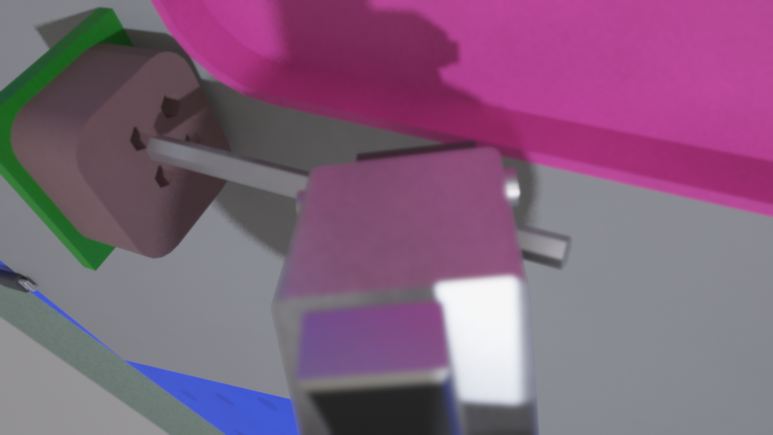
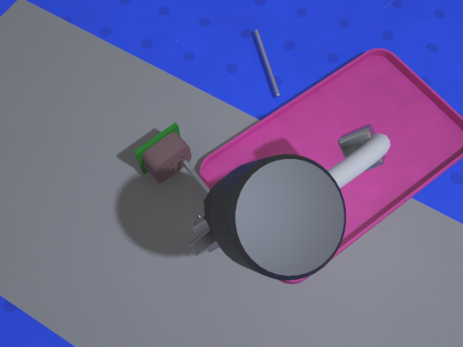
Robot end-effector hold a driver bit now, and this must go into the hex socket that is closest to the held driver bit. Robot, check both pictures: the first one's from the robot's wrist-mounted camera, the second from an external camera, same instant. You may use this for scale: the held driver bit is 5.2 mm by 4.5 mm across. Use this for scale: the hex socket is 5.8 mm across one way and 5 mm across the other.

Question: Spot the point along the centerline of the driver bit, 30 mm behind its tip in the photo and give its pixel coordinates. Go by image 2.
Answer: (204, 187)

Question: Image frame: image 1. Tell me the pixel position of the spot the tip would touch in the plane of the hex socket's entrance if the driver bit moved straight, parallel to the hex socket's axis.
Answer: (136, 142)

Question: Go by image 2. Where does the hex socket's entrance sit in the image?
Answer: (180, 158)

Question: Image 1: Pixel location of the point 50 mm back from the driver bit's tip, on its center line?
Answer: (378, 204)

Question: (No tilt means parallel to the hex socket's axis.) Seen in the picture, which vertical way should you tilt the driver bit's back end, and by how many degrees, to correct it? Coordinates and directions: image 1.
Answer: Up, 1.7°

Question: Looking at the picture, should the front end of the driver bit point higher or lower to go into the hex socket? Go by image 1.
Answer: lower

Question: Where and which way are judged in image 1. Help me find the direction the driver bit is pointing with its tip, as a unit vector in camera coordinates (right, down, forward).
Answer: [-0.89, -0.24, 0.38]

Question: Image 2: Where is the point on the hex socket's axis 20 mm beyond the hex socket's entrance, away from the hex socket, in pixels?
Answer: (195, 174)

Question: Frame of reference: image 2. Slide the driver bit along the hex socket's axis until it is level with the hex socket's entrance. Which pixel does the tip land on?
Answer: (180, 157)

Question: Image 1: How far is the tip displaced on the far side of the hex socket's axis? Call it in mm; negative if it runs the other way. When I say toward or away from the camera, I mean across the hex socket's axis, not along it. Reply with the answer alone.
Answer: -1

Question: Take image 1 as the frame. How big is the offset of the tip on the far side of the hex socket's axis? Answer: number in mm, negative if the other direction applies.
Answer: -1

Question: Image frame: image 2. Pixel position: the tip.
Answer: (184, 161)

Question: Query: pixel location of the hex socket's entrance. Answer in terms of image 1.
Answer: (140, 137)

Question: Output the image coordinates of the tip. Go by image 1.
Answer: (154, 146)

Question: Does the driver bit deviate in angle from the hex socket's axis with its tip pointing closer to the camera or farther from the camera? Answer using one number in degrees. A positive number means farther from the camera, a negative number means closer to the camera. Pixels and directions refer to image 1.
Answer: -2.0

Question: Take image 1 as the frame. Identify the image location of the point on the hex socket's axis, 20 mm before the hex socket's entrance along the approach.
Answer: (217, 154)

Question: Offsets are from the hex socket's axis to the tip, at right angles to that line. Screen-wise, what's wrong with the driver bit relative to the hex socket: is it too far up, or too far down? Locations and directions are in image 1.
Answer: It's too far down on the screen.

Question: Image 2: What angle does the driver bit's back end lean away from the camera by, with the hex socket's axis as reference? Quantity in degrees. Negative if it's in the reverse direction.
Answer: -0.7

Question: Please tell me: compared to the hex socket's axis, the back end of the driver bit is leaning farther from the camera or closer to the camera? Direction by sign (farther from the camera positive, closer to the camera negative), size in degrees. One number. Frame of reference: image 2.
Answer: -0.7
